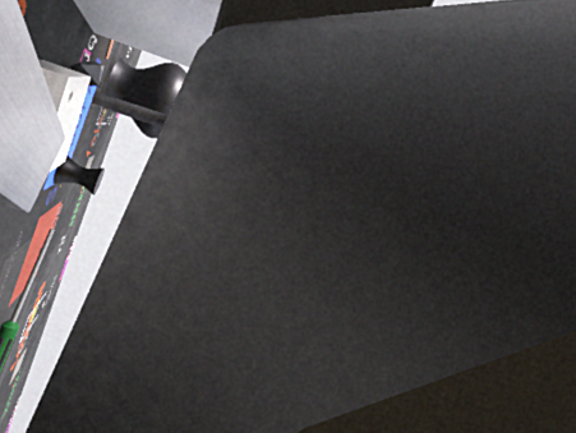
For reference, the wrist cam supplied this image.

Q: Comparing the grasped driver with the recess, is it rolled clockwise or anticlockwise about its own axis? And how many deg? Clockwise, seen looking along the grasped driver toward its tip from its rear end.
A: Unclear from this view: somewhere between 15° clockwise and 28° anticlockwise. A closer look or another angle would help.
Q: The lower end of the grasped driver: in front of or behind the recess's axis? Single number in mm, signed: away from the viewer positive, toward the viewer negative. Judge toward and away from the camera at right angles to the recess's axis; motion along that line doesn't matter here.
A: 0.8
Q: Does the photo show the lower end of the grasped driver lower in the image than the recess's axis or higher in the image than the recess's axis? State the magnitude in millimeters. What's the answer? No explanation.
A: 2.8 mm higher
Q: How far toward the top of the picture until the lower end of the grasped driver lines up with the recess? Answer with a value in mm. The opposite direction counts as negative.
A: -2.8
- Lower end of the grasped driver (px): (93, 98)
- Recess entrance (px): (70, 97)
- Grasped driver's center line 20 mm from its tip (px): (135, 111)
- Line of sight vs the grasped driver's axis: 77°
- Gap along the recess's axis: 9.4 mm
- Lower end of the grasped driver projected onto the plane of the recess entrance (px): (73, 91)
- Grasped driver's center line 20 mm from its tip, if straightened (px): (135, 112)
